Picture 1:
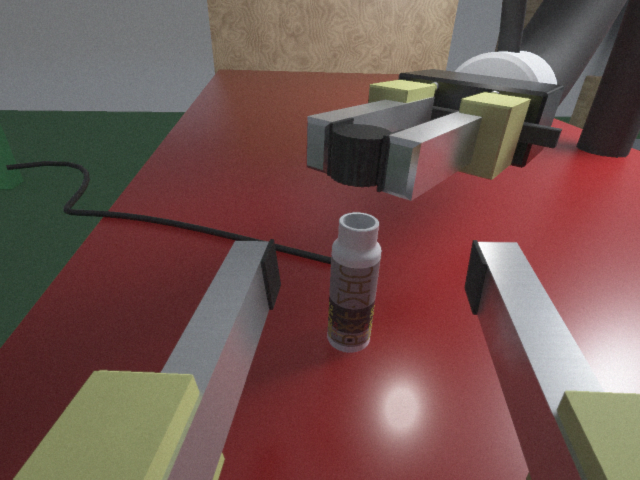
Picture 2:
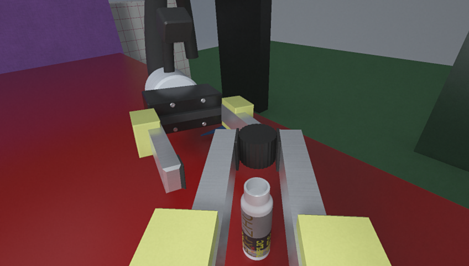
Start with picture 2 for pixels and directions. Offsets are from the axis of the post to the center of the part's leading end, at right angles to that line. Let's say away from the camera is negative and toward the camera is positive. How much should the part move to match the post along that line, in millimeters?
+3.6 mm

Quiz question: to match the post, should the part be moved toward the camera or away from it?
Toward it
